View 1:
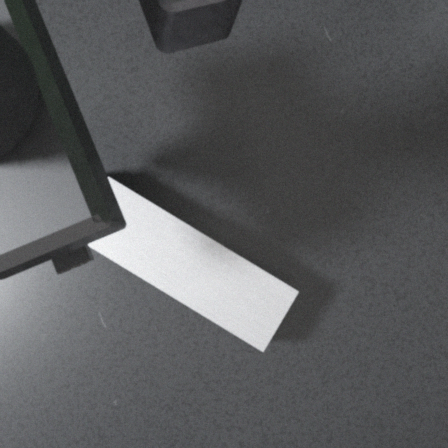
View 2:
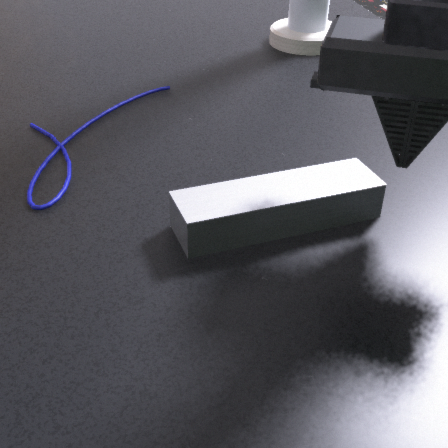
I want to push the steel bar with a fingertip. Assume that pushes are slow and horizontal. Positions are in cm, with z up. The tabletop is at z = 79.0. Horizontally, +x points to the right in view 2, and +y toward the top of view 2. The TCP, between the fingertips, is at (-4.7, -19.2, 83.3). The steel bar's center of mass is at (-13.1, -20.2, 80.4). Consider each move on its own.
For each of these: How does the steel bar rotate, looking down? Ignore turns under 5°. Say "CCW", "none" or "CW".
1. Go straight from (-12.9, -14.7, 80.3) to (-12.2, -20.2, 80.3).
CW
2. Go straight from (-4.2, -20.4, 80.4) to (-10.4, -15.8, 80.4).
CCW
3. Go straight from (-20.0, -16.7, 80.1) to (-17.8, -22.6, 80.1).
CCW
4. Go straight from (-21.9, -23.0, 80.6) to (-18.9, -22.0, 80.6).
none
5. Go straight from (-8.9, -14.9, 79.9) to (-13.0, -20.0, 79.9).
CW
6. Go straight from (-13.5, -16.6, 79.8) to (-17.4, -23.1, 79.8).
CCW
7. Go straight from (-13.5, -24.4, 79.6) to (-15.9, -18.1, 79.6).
CW
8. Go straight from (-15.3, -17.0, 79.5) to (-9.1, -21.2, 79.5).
CW
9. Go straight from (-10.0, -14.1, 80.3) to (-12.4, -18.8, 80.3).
CW
